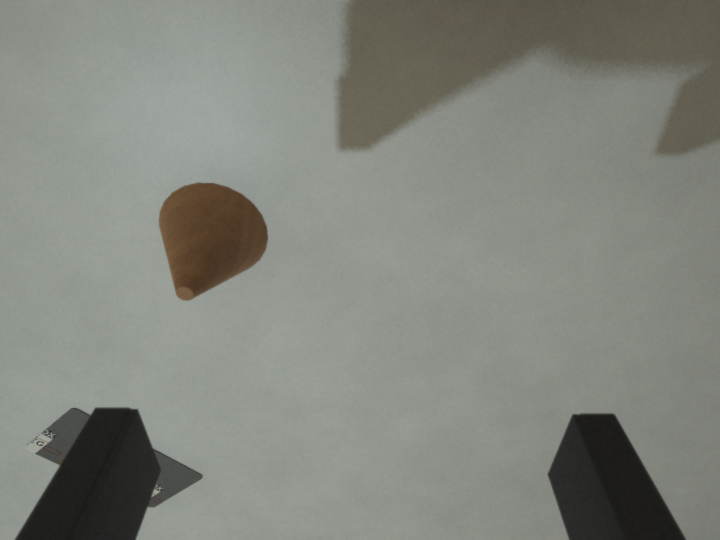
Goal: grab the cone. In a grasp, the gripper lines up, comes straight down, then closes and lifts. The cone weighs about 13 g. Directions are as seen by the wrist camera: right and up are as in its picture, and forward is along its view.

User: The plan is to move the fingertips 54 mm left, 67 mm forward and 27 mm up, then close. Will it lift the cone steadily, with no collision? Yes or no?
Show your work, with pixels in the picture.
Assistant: Open fingertips: [76, 296] and [325, 299]
Their height above the table: 35 mm
Way in: clear.
The fingers overlap it by 4 mm from their tips.
Width at the pads: 9 mm
Once gripped, the pads press on it about 25° from head-on.
Weight: about 13 g
Center of mass: [206, 247], 0 mm horizontally from the middle of where it's gripped
The pads can hold that.
Answer: Yes

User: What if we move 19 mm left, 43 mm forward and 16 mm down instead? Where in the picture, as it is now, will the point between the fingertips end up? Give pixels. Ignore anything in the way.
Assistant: [293, 445]

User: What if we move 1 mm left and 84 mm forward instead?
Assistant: [355, 365]
